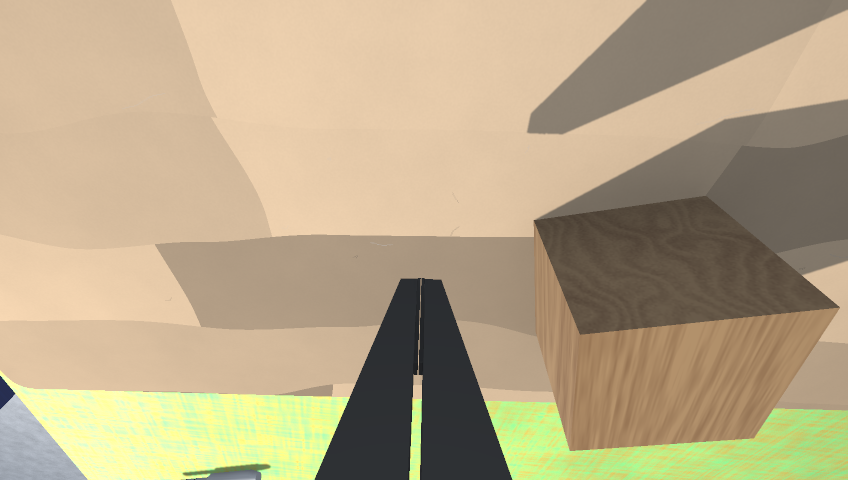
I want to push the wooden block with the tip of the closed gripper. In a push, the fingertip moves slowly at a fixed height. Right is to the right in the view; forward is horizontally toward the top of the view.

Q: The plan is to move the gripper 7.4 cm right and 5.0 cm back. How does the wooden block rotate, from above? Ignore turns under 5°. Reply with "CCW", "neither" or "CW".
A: CCW

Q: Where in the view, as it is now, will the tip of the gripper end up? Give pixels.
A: (625, 388)

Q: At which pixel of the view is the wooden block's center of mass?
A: (637, 323)

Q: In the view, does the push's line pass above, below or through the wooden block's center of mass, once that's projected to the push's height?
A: Below it

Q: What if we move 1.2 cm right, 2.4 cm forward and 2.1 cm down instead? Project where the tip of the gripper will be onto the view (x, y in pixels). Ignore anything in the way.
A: (462, 176)

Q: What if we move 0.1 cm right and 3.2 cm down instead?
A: (425, 222)
